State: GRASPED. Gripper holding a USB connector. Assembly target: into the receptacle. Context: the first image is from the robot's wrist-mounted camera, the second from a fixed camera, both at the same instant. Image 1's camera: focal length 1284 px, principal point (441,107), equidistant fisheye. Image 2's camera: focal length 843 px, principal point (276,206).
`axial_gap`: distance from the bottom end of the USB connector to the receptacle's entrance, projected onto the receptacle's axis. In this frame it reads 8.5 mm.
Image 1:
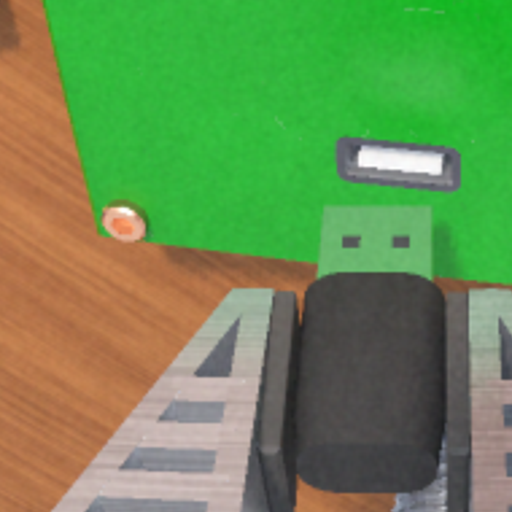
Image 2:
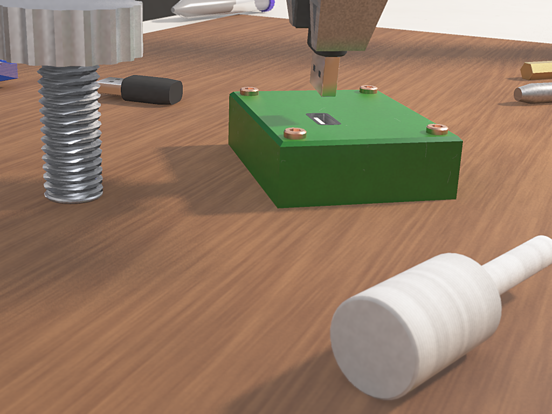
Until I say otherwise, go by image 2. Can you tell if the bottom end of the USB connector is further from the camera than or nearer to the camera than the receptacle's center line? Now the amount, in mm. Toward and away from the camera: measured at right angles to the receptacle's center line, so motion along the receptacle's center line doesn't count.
0.5 mm further
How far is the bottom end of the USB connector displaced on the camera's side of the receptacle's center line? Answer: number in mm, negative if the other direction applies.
-0.5
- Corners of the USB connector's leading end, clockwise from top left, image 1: (323,203), (433,204), (433,232), (325,232)
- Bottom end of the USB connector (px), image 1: (378,218)
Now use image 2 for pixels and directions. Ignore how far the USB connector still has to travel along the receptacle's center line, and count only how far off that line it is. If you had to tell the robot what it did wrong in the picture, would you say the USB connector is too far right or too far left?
I'd say it's too far left.
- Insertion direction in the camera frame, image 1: [0.15, -0.64, 0.76]
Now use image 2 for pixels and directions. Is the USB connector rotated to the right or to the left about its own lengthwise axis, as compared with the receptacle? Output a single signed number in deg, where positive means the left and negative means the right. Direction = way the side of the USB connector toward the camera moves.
0
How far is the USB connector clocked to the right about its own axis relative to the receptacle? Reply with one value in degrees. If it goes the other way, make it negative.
0
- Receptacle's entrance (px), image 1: (398,164)
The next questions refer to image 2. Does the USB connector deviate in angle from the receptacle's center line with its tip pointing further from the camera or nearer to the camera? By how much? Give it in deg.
8 degrees further
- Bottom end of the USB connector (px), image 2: (322,89)
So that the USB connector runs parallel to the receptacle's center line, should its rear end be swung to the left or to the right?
Left
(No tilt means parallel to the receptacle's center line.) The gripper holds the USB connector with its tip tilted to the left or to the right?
The tip is tilted to the left.
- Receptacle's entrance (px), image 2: (323,118)
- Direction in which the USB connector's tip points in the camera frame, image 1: [0.00, -0.65, 0.76]
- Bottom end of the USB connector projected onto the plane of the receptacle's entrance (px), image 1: (392,167)
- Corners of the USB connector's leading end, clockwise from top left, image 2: (309,82), (323,82), (336,96), (321,97)
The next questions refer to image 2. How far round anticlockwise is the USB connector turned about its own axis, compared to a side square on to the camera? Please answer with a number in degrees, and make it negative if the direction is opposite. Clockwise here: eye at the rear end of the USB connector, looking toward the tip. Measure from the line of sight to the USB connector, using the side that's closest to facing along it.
19
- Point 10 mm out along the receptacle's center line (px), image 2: (325,85)
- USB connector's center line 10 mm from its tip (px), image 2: (325,56)
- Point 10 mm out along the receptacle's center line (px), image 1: (382,226)
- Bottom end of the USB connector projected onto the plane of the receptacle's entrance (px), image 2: (320,118)
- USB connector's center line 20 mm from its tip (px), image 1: (371,360)
